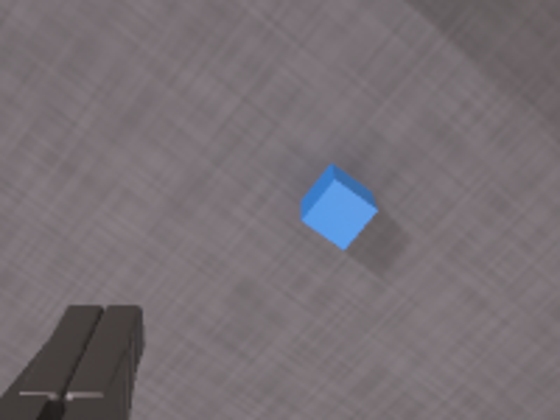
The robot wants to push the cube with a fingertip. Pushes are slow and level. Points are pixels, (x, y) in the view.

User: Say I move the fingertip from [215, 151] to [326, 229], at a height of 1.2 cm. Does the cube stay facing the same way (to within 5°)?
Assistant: No
